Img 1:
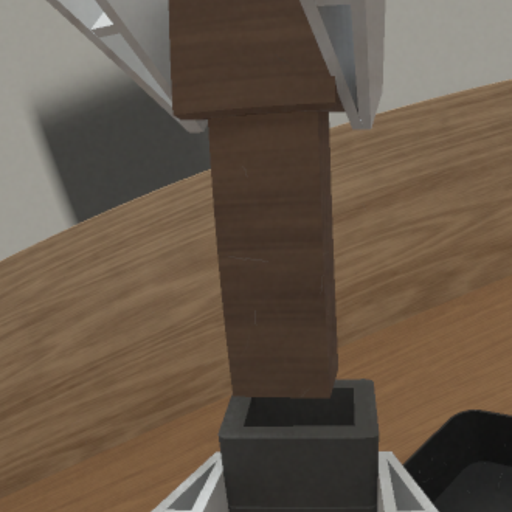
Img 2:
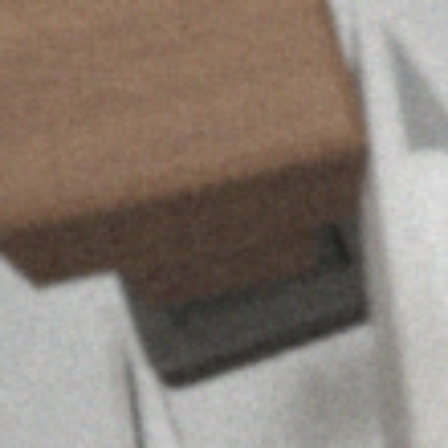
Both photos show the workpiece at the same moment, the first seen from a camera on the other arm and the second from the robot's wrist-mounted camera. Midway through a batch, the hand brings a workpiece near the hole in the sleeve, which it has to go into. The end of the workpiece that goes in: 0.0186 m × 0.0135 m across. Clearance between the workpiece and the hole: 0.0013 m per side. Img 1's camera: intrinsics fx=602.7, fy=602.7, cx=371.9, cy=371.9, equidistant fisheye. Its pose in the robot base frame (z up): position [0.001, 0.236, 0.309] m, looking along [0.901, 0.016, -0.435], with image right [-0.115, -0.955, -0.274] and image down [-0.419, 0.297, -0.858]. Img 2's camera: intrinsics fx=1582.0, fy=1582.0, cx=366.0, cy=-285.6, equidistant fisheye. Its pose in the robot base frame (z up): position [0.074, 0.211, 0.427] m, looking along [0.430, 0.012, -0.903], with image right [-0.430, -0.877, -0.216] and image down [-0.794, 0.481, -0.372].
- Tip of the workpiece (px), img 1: (287, 382)
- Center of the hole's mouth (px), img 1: (301, 406)
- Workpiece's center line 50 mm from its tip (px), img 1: (271, 119)
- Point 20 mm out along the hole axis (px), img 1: (297, 311)
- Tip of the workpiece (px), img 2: (217, 230)
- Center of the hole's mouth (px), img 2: (240, 231)
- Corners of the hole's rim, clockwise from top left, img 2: (128, 197), (303, 136), (354, 264), (175, 328)
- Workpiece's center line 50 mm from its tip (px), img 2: (167, 103)
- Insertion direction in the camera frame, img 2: [-0.05, 0.49, 0.87]
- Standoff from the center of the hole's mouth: 5 mm
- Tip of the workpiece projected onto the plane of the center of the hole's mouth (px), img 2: (219, 239)
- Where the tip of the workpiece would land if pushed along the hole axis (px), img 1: (288, 406)
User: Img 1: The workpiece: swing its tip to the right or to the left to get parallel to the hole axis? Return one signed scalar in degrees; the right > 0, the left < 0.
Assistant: -2
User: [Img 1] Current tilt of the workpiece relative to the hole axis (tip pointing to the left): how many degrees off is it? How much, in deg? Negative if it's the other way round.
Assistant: -2
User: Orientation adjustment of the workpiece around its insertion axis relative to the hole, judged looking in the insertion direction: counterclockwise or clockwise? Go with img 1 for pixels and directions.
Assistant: counterclockwise
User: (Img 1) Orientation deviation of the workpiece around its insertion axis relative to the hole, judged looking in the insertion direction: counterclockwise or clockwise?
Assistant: clockwise
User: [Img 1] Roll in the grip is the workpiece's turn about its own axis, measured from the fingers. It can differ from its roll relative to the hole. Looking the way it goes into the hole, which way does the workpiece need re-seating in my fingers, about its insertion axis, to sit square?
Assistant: Clockwise
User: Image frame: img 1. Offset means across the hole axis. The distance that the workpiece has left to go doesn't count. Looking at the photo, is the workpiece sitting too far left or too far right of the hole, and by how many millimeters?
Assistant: Too far left, 2 mm
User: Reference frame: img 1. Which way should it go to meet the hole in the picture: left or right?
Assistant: Right
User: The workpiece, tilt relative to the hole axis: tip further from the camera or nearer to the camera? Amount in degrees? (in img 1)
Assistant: Nearer, 2°
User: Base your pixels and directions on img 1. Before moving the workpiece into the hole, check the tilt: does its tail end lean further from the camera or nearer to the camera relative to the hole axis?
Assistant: Further
